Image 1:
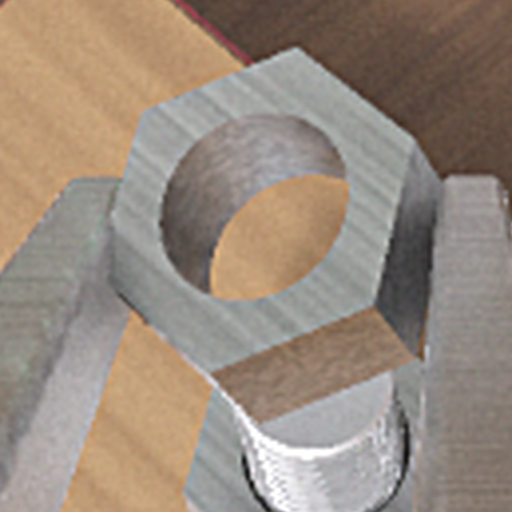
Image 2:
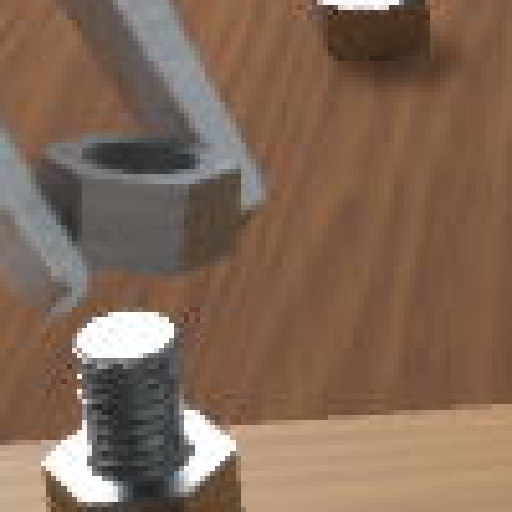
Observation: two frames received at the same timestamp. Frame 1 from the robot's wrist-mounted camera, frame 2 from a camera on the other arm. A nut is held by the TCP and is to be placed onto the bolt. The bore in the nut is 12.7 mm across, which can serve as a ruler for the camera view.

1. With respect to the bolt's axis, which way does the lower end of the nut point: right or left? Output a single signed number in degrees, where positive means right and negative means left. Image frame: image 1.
13
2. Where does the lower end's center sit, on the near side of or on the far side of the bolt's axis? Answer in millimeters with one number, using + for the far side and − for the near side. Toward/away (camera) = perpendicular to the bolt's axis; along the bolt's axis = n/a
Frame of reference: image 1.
3.2
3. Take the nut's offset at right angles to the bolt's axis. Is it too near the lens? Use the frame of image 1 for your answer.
No
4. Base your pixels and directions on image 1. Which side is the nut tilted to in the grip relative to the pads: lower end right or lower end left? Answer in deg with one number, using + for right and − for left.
13
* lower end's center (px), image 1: (300, 264)
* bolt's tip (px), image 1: (312, 374)
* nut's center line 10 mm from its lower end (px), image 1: (254, 205)
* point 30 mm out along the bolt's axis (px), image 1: (280, 198)
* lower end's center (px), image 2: (133, 247)
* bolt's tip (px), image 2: (125, 335)
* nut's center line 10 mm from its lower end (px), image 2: (140, 159)
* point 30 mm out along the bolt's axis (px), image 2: (96, 89)
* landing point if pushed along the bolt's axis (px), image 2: (144, 343)
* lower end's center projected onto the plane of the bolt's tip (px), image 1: (312, 329)
